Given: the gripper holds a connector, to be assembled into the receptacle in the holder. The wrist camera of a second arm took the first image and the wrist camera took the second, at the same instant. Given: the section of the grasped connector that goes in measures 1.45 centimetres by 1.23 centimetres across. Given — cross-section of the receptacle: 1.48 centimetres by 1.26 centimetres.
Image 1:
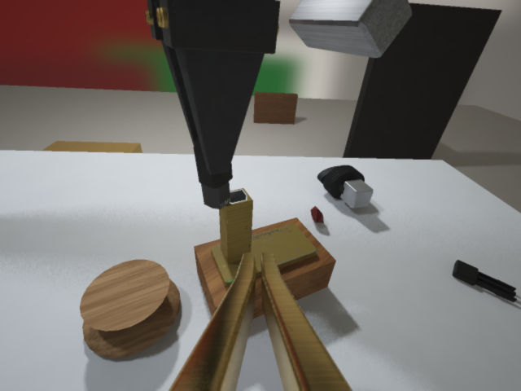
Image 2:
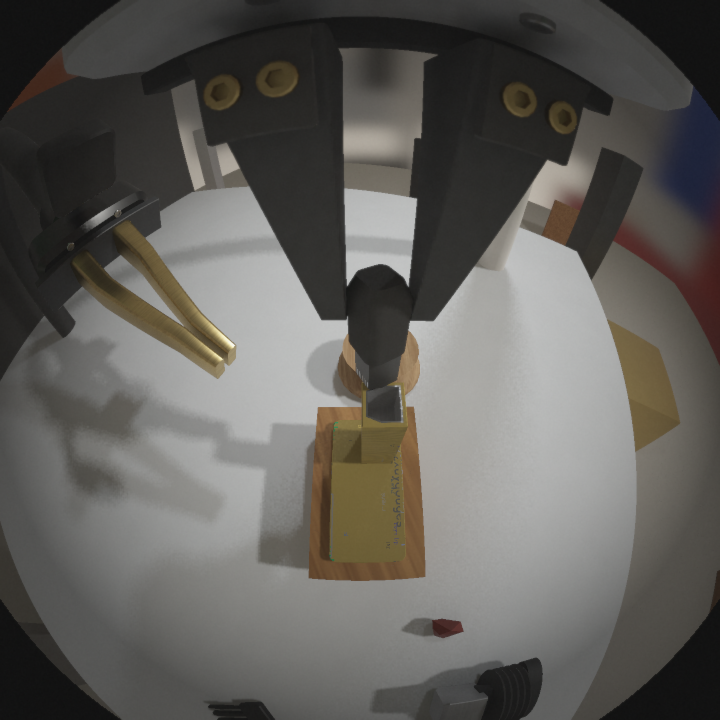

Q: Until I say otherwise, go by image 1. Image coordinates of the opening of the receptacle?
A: (235, 196)

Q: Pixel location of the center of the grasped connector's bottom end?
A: (218, 202)

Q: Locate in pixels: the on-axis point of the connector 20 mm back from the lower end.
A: (215, 176)

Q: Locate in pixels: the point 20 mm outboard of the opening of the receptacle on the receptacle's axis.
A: (235, 171)

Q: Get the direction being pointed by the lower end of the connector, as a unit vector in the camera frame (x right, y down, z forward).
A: [0.00, 0.81, 0.59]

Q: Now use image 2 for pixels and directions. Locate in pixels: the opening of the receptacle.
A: (384, 403)

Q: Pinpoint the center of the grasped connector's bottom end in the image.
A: (374, 374)

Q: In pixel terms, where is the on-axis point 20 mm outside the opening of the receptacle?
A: (388, 375)

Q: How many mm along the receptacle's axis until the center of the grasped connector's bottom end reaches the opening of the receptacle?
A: 0.7 mm

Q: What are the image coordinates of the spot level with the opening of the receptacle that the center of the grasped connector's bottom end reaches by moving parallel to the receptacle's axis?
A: (374, 375)

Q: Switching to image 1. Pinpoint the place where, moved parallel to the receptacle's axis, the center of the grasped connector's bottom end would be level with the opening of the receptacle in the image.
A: (218, 203)

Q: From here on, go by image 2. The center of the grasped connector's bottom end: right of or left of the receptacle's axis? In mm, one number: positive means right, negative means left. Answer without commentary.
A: -5.0

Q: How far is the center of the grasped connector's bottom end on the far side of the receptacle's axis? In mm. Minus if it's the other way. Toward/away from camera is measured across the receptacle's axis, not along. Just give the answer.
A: +12.5

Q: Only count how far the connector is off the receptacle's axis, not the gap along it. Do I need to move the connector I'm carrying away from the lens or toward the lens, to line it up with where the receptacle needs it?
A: I need to move it toward the lens.

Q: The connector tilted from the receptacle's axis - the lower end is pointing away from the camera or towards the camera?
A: Towards

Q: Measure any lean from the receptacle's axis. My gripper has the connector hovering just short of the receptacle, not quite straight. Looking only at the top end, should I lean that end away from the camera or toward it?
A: Toward the camera.

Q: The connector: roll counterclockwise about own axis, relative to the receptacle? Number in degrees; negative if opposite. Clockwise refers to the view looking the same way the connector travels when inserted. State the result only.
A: +30

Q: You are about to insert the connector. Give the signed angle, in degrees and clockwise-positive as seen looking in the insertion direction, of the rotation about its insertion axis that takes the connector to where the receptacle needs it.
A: +30°
